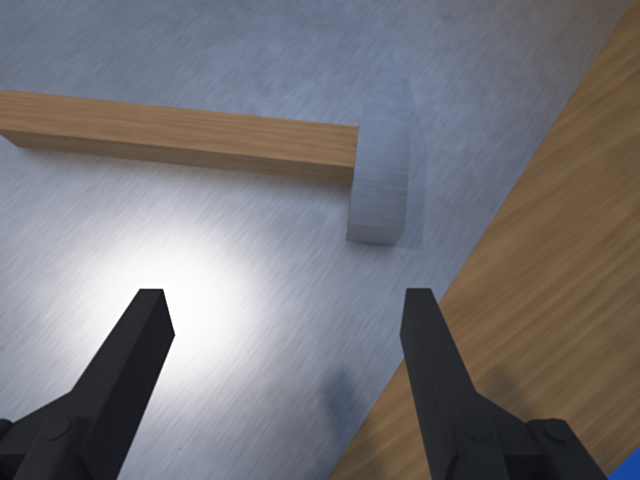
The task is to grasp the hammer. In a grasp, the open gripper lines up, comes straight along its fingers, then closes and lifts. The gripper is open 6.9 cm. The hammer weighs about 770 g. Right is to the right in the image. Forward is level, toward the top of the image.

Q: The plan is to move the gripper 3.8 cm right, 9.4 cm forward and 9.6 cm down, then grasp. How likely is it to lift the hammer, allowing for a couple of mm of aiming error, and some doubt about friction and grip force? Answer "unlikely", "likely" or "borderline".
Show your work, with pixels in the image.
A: Open fingertips: (308, 172) and (426, 172)
Their height above the table: 2.2 cm
Way in: clear.
The fingers overlap it by 2.4 cm from their tips.
Width at the pads: 3.4 cm
Once gripped, the pads press on it head-on.
Weight: about 770 g
Center of mass: (356, 158)
The pads can hold that.
Answer: likely

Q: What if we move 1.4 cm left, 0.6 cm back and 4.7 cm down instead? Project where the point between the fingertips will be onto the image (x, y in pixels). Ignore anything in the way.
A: (259, 342)

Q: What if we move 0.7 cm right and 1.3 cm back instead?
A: (309, 360)
